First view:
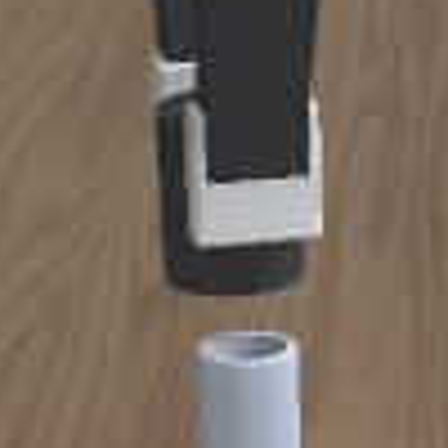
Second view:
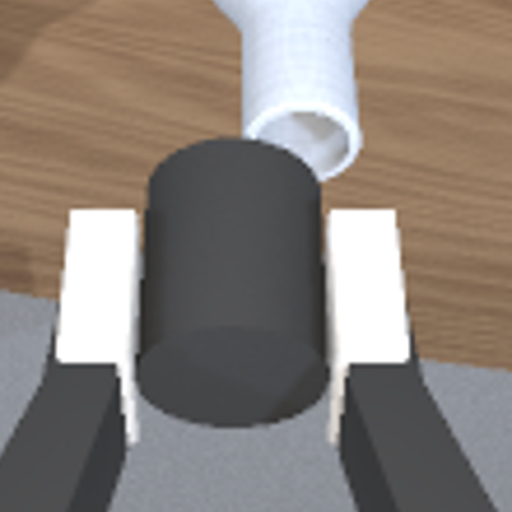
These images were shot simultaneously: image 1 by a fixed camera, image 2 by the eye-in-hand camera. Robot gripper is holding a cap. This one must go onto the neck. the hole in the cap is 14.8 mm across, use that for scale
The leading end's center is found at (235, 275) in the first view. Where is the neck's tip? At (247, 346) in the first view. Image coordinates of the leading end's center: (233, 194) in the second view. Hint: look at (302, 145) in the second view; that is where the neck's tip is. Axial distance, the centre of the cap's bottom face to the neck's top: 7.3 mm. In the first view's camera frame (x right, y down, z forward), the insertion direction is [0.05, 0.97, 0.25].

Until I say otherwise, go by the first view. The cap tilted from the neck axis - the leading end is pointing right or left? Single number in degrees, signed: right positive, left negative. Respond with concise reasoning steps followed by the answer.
Leading end at (235, 275)
10 mm back along its center line: (231, 202)
If it were straight, that would be at (233, 202)
The difference has a component of 2.2 px left
At about 7.61 px/mm, that's 2.2 / 7.61 = 0.3 mm
Its back end leans asin(0.3 / 10) = 2° that way, so its leading end points right
Answer: +2
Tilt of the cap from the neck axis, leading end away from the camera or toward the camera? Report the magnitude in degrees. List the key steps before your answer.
Leading end at (235, 275)
10 mm back along its center line: (231, 202)
If it were straight, that would be at (233, 202)
The difference has a component of 0.1 px away from the camera
At about 2.26 px/mm, that's 0.1 / 2.26 = 0.0 mm
Its back end leans asin(0.0 / 10) = 0° that way
Answer: 0°
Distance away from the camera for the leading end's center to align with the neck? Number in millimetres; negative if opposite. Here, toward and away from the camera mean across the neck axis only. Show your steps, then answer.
The first view: leading end at (235, 275), neck at (247, 346)
The second view: leading end at (233, 194), neck at (302, 145)
Let g be the gap along the axis, d the offset away from the first view's camera, and s the offset to the right in the first view
s ≈ -1.2 mm
In the first view it looks 9.4 mm out along the axis: 0.94 g + 0.33 d = 9.4
In the second view it looks -7.6 mm across the axis (right is positive): -0.97 d + 0.26 s = -7.6
Solving: g = 7.4 mm, d = 7.5 mm
Answer: -7.5
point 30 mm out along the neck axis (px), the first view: (240, 126)
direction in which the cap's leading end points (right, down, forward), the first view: [0.07, 0.97, 0.25]
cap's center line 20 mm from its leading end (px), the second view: (232, 350)
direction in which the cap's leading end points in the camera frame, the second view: [0.01, -0.69, 0.72]
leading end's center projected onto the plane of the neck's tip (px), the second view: (233, 144)
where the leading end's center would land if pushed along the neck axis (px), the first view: (237, 327)
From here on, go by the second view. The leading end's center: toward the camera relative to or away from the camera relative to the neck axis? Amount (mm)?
toward, 0.5 mm
